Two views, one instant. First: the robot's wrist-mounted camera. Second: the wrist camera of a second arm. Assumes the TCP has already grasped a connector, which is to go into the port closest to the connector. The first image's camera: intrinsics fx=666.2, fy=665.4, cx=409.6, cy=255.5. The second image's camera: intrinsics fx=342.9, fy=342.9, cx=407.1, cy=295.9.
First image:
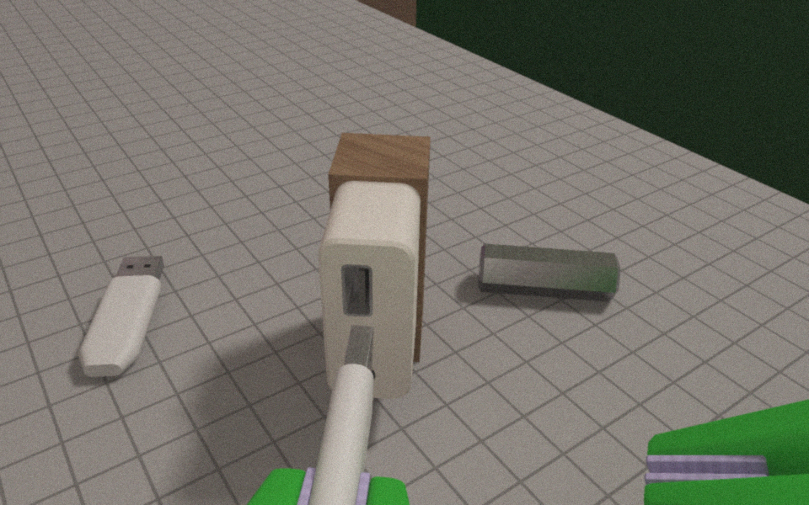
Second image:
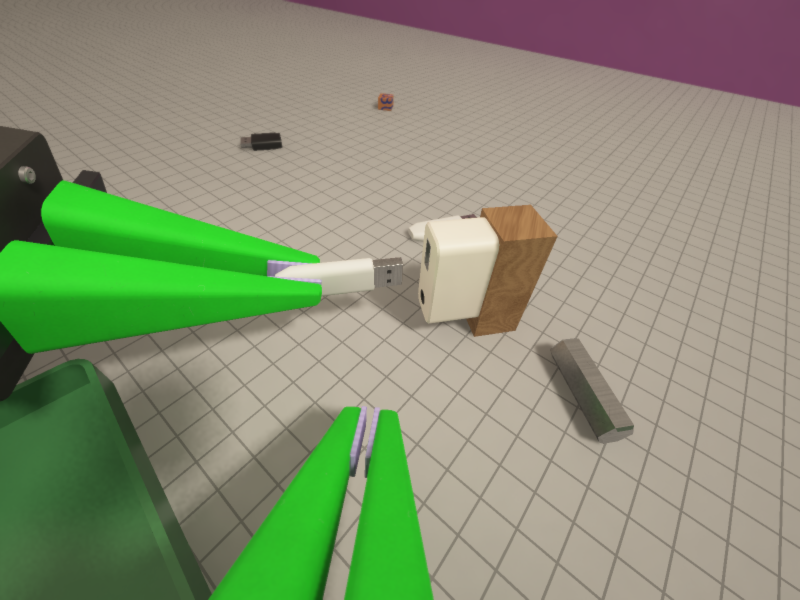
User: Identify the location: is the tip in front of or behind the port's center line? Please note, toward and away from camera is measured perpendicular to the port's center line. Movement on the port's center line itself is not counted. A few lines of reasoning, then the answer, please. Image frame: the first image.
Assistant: The first image: tip at (362, 347), port at (357, 291)
The second image: tip at (401, 271), port at (427, 254)
Let g be the gap along the axis, d the offset away from the first image's camera, and s the offset to the right in the first image
s ≈ 3.1 mm
In the first image it looks 11.0 mm out along the axis: 0.63 g + 0.77 d - 0.01 s = 11.0
In the second image it looks 11.3 mm out along the axis: 0.97 g + 0.19 d - 0.16 s = 11.3
Solving: g = 11.1 mm, d = 5.2 mm
Final answer: behind
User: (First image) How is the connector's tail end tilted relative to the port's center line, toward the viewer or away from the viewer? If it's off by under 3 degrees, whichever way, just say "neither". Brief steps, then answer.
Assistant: If it were straight, the connector would be seen about 44° from end-on
It's seen about 44° from end-on
Its tail end leans 44 - 44 = 0°
Final answer: neither
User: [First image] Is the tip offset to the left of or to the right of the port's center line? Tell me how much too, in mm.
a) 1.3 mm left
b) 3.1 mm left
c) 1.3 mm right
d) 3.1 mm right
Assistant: d
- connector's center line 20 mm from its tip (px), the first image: (348, 424)
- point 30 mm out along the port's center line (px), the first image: (336, 397)
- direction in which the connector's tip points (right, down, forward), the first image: [0.06, -0.58, 0.81]
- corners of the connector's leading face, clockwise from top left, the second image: (401, 256), (403, 264), (402, 284), (400, 277)
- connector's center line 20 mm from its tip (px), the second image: (353, 276)
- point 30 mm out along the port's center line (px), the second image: (354, 262)
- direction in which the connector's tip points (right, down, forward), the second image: [0.98, -0.12, 0.18]
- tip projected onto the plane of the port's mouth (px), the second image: (427, 268)
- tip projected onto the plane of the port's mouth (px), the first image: (368, 311)
